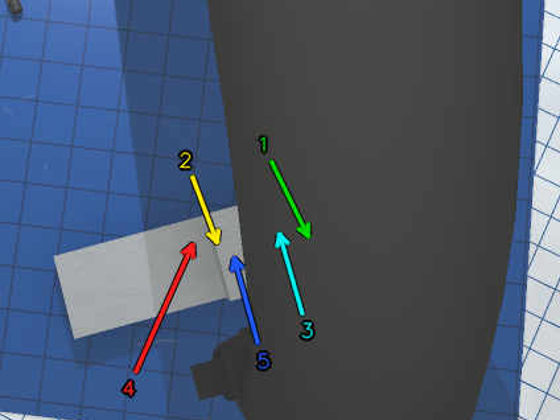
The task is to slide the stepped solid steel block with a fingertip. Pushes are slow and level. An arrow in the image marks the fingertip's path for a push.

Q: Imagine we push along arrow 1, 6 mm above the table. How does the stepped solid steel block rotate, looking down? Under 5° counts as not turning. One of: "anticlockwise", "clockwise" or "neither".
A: clockwise

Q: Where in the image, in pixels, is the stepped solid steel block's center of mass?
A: (220, 255)

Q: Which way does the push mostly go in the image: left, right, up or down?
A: down

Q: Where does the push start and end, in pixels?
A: From (271, 161) to (308, 236)
